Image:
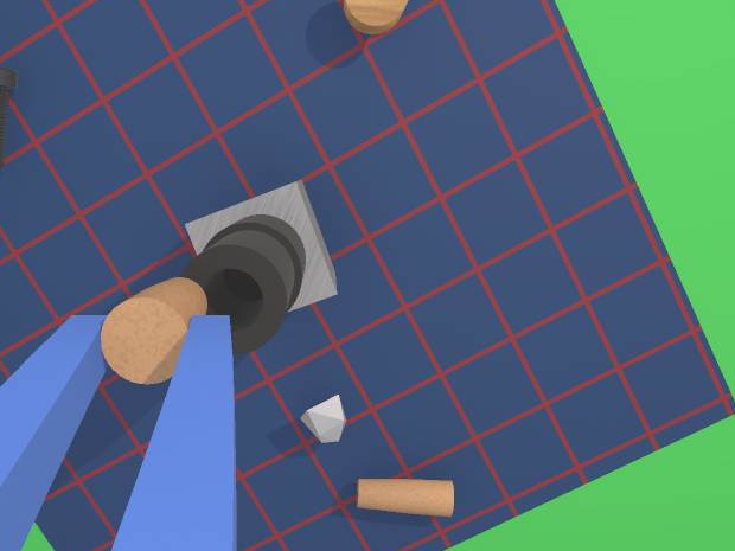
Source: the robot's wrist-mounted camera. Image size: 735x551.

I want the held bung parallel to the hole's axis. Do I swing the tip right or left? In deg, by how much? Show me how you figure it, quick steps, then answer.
Tip at (180,304)
30 mm back along its center line: (153,332)
If it were straight, that would be at (146,335)
The difference has a component of 7.6 px right
At about 5.74 px/mm, that's 7.6 / 5.74 = 1.3 mm
Its rear end leans asin(1.3 / 30) = 2° that way, so its tip points left
=> 2 deg right

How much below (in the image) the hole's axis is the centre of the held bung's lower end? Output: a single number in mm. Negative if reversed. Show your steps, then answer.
Tip at (180,304), hole at (231,300)
Gap along the axis ≈ 2.6 mm
Pushed straight in, it lands at (182,301)
Its miss has a component of 1.6 px down in the image
Scale that way ≈ 4.57 px/mm
Offset = 1.6 / 4.57 = 0.4 mm
=> 0.4

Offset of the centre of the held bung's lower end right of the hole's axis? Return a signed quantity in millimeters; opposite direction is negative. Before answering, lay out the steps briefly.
Tip at (180,304), hole at (231,300)
Gap along the axis ≈ 2.6 mm
Pushed straight in, it lands at (182,301)
Its miss has a component of 48.4 px left
Scale that way ≈ 4.6 px/mm
Offset = 48.4 / 4.6 = 10.5 mm
=> -10.5
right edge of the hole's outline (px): (263,300)
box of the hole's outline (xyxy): [199, 268, 263, 332]
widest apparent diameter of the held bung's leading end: 55 px
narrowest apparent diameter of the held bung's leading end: 52 px
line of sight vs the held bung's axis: 13 deg
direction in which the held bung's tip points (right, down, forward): [0.00, -0.22, 0.98]
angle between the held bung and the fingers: 13 deg
